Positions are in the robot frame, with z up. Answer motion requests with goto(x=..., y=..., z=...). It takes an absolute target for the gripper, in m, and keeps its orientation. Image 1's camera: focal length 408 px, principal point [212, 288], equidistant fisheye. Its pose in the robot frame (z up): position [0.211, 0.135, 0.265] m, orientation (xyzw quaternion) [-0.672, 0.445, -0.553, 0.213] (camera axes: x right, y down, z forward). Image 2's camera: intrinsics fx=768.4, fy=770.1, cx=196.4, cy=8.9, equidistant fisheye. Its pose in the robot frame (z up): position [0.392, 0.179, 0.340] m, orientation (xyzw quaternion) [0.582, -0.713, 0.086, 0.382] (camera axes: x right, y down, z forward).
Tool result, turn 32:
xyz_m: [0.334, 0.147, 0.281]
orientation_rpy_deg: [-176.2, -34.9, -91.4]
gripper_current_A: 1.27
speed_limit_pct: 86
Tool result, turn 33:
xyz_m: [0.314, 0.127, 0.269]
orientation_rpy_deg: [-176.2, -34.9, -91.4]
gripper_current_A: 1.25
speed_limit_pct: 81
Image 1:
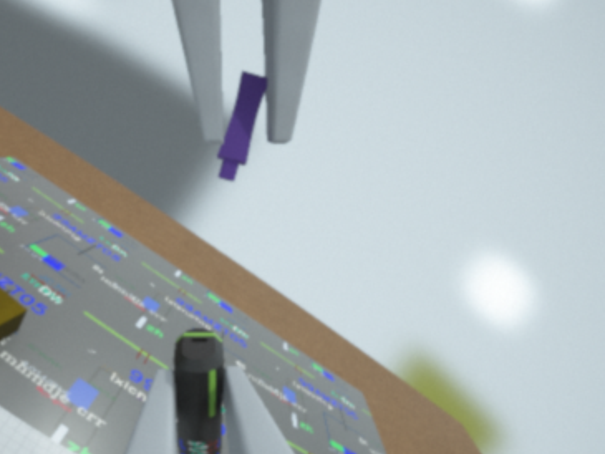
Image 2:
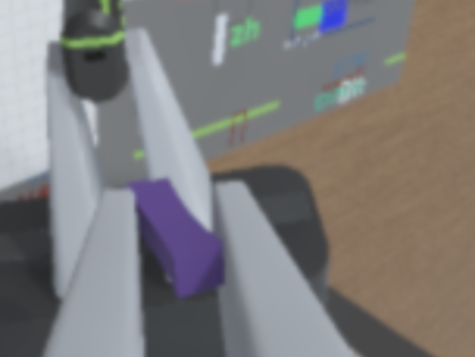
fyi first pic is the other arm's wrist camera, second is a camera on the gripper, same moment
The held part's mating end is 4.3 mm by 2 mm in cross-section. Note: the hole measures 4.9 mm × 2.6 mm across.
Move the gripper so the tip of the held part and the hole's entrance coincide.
goto(x=0.314, y=0.108, z=0.228)
